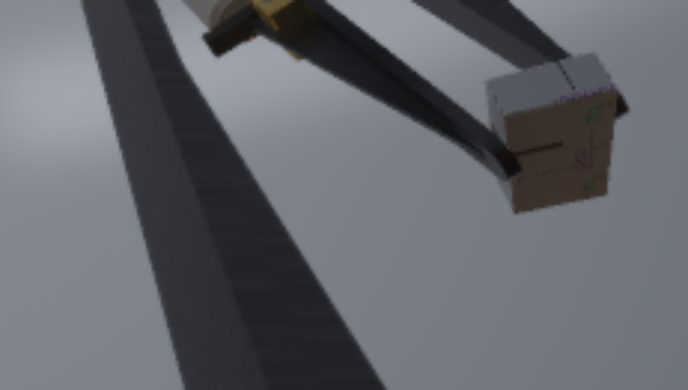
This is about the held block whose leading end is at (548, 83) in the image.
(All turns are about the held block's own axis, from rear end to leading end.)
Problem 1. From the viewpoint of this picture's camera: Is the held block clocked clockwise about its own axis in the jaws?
Yes

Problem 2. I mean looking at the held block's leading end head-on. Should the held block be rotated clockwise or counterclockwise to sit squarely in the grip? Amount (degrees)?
Counterclockwise, 18.4°
